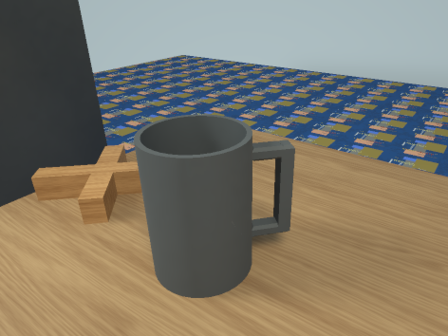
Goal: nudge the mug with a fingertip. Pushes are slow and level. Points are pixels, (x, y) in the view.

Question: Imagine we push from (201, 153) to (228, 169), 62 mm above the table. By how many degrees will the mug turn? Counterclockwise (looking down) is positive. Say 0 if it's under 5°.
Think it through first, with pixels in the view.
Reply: In the view, it goes mostly right.
The center of mass is at (209, 208). Projected to the push's height, it's at (208, 185).
The push's line passes above the center of mass.
Pushing right, above the center of mass, turns it clockwise.
Answer: -22
